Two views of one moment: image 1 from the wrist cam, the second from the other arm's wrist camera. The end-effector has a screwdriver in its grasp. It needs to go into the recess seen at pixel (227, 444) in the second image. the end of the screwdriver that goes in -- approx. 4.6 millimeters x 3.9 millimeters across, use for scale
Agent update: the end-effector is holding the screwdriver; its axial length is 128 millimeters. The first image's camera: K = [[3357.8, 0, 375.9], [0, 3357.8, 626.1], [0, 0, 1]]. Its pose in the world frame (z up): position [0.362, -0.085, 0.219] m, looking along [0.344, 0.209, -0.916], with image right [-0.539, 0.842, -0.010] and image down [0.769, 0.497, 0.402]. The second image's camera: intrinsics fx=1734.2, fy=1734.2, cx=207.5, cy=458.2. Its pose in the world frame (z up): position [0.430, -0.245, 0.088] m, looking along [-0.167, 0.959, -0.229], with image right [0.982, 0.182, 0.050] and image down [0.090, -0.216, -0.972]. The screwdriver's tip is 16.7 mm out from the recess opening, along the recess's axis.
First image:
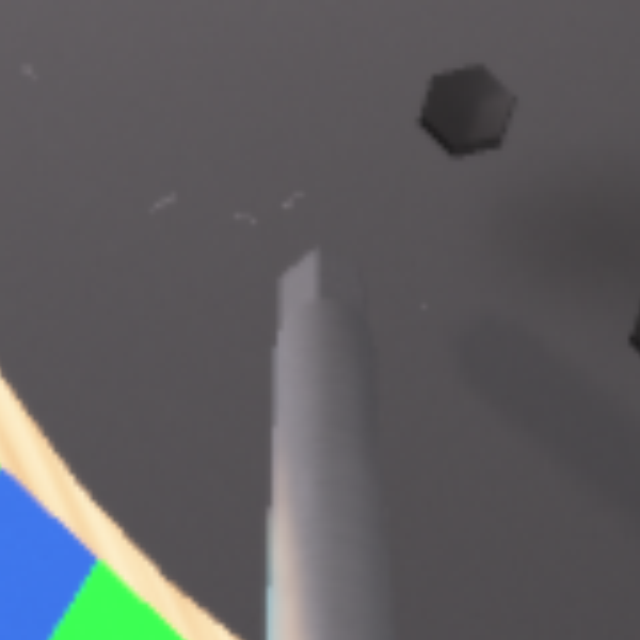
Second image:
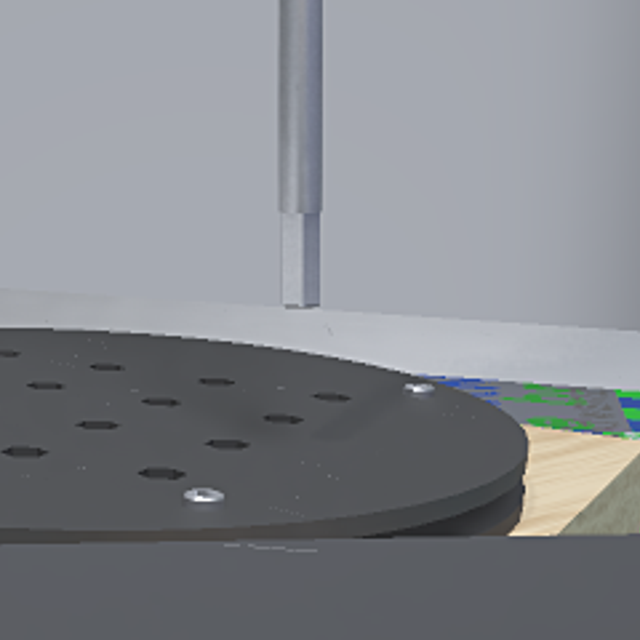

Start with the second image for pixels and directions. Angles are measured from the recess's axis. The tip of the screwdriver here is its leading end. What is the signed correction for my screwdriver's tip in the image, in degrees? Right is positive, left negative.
-3°

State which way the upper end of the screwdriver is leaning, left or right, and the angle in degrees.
Left, 3 degrees

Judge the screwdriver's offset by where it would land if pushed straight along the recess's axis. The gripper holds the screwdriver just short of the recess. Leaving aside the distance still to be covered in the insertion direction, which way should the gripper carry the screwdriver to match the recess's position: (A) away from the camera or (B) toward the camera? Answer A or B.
A
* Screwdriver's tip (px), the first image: (324, 291)
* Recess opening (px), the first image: (466, 111)
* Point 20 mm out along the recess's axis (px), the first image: (472, 221)
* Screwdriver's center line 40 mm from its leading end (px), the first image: (328, 565)
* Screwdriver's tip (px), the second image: (300, 305)
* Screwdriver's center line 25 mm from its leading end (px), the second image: (300, 66)
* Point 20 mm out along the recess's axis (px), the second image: (237, 266)
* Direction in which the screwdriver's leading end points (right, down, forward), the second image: [0.01, 0.98, 0.22]
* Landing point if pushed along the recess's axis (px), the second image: (291, 457)
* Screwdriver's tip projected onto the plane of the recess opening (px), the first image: (332, 194)
